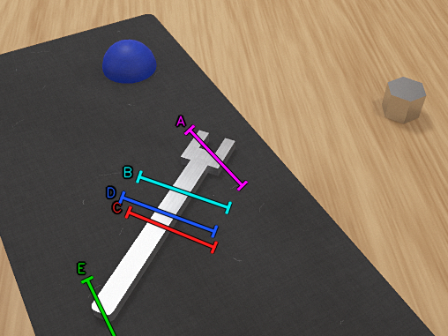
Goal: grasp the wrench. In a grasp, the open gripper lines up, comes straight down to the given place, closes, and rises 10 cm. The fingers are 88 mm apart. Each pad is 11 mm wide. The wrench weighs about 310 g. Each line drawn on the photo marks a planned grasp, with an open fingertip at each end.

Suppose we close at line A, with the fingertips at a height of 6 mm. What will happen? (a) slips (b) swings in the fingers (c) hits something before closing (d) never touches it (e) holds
b
